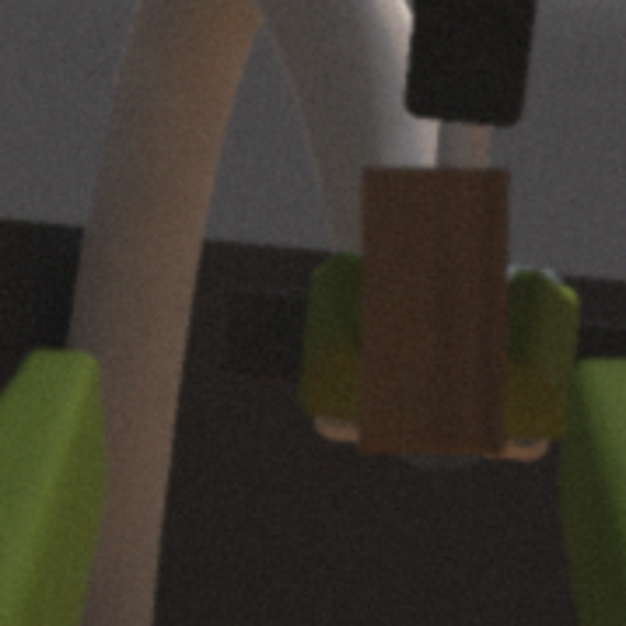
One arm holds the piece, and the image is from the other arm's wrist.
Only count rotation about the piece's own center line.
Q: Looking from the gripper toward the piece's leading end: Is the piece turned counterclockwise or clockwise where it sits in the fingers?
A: clockwise

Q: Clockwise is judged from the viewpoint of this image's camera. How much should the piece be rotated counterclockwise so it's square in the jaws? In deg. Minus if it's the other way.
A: -5

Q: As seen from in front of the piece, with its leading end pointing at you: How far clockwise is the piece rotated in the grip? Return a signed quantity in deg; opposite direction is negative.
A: -5
